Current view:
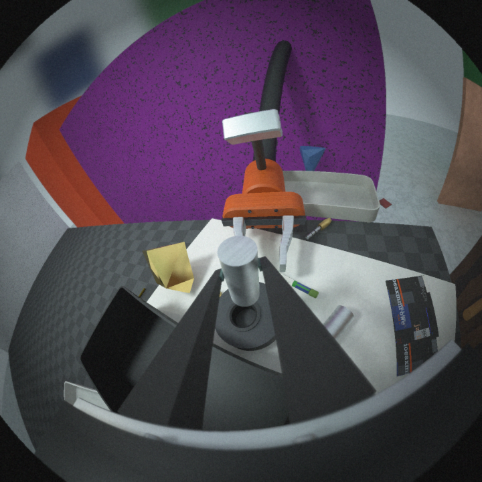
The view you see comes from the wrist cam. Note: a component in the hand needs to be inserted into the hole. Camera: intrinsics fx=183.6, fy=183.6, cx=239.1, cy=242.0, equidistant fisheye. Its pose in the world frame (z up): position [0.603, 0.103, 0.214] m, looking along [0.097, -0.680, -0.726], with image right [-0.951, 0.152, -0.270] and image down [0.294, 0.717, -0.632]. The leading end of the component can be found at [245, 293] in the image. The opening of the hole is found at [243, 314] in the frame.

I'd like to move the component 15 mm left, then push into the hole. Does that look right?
Not yet. Tilt the component's upper end 9.4° left and 2.8° toward the bottom of the picture, pivoting on its lower end. Then make that move, and guide it straight in.
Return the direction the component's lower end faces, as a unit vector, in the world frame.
[0.17, 0.02, -0.99]
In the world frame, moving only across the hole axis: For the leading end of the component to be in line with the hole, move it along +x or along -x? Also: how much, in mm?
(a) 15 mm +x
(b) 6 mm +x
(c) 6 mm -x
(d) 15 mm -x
a
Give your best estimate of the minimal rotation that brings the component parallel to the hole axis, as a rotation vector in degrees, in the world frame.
[-1, 10, 0]
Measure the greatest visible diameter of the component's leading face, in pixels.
29
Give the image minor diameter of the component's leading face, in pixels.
25
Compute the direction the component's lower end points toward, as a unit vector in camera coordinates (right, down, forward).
[0.11, 0.69, 0.72]
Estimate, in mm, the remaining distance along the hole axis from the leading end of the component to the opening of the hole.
Hard to tell at this size: about 49 to 71 mm. A closer look would settle it.
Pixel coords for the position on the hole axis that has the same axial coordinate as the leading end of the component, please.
[227, 296]
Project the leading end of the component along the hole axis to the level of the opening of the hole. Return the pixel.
[256, 312]
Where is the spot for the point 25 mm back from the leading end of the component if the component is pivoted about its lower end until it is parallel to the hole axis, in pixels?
[236, 279]
